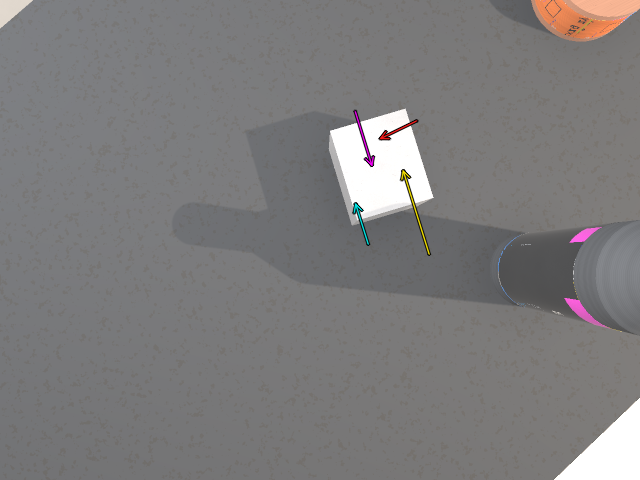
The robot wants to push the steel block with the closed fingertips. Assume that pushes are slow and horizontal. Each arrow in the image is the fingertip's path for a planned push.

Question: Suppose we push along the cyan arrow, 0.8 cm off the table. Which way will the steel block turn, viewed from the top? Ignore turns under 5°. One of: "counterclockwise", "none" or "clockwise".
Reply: clockwise

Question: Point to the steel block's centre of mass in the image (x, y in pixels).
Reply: (376, 171)
